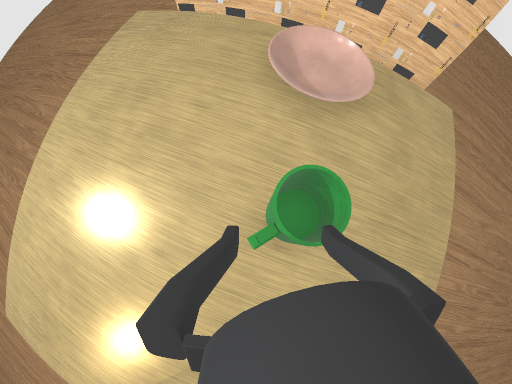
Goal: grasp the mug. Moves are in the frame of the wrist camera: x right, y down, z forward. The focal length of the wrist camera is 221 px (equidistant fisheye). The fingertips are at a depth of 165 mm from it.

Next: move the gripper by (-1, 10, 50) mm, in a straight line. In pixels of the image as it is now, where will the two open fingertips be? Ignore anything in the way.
(242, 235) and (306, 235)

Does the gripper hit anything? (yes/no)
yes

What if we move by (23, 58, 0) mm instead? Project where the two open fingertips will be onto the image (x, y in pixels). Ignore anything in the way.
(268, 303) and (342, 298)

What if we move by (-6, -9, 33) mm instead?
(234, 217) and (305, 218)

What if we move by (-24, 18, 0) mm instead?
(208, 256) and (290, 257)
